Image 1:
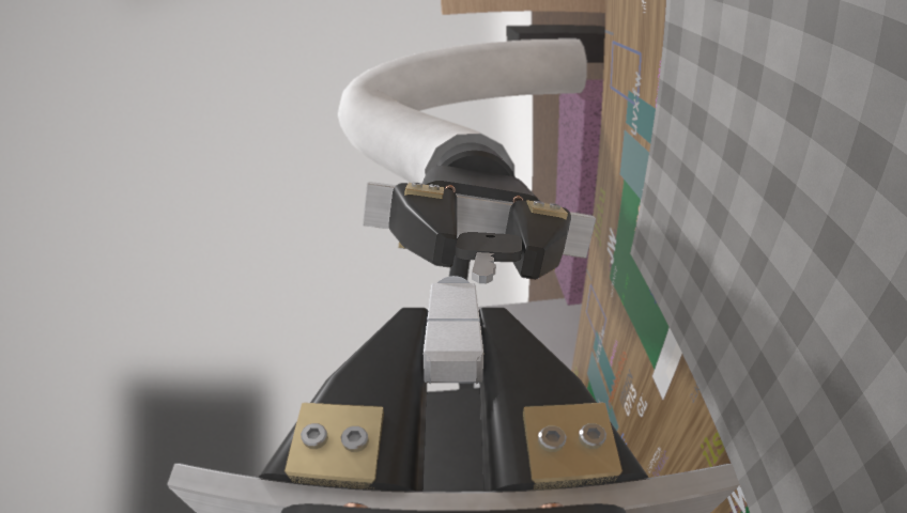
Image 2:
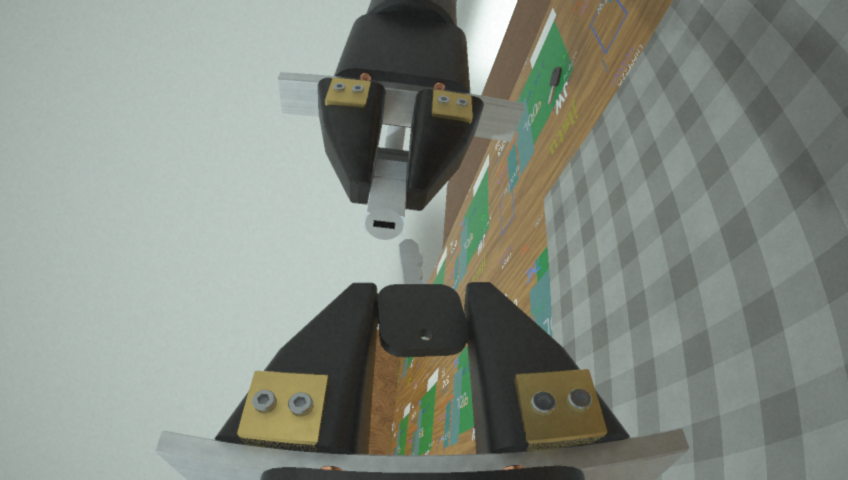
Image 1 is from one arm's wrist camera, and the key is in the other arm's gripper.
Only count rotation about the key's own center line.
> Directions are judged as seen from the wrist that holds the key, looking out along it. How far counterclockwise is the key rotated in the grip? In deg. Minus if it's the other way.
-7

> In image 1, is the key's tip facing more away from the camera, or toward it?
Toward

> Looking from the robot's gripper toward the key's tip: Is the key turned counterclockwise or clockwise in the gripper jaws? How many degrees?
7 degrees clockwise
